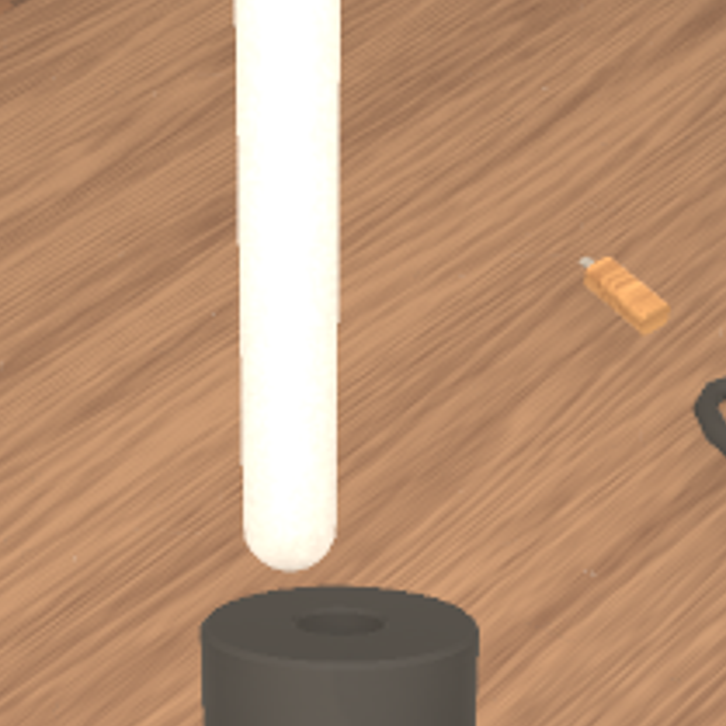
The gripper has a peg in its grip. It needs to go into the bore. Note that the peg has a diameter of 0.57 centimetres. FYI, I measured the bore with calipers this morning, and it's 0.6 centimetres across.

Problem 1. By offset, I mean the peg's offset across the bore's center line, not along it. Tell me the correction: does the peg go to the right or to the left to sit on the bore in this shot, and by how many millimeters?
To the right, 3.2 millimeters
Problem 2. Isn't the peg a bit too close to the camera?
Yes
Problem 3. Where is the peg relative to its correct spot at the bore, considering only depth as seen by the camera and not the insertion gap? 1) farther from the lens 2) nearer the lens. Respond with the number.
2
